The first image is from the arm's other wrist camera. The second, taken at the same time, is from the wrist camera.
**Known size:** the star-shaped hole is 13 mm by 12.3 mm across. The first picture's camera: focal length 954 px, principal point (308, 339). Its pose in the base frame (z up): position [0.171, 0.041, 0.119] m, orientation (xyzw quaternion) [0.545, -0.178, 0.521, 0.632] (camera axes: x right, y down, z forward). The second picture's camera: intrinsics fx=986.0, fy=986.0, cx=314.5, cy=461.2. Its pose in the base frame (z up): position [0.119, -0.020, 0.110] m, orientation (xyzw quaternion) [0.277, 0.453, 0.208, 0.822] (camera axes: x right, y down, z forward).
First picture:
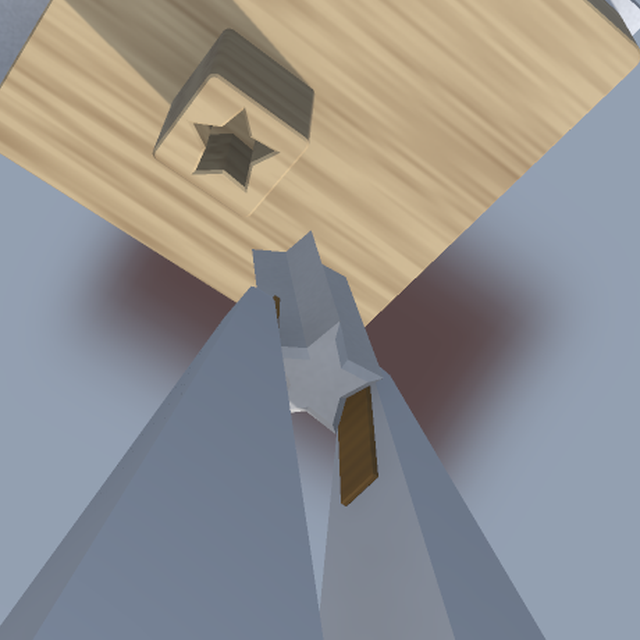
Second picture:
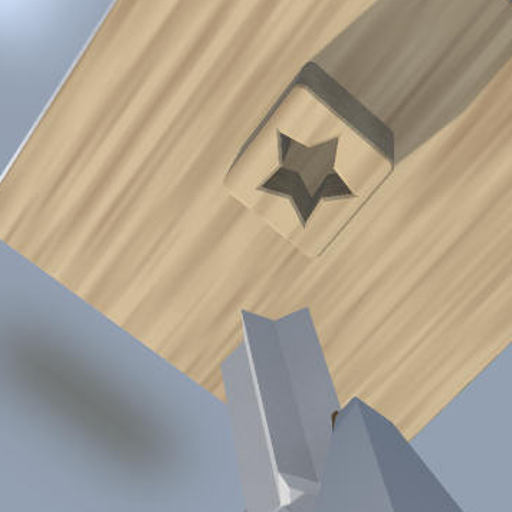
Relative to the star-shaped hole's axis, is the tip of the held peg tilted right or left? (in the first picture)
left

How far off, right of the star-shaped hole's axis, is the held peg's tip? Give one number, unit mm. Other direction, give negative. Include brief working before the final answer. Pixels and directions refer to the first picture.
Tip at (293, 275), star-shaped hole at (229, 150)
Gap along the axis ≈ 30.6 mm
Pushed straight in, it lands at (307, 161)
Its miss has a component of 78.0 px right
Scale that way ≈ 6.62 px/mm
Offset = 78.0 / 6.62 = 11.8 mm
So: 11.8

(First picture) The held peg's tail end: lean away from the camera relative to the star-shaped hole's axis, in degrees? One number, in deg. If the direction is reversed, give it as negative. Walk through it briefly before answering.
Tip at (293, 275)
30 mm back along its center line: (317, 380)
If it were straight, that would be at (274, 441)
The difference has a component of 59.5 px closer to the camera
At about 7.42 px/mm, that's 59.5 / 7.42 = 8.0 mm
Its tail end leans asin(8.0 / 30) = 15° that way, so its tip points farther from the camera
So: -15
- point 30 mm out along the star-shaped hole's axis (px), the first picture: (201, 259)
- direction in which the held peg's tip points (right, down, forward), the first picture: [-0.09, -0.40, 0.91]
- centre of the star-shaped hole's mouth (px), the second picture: (307, 175)
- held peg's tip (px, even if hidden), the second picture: (272, 343)
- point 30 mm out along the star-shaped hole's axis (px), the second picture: (287, 246)
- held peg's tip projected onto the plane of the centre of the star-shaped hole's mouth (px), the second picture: (294, 256)
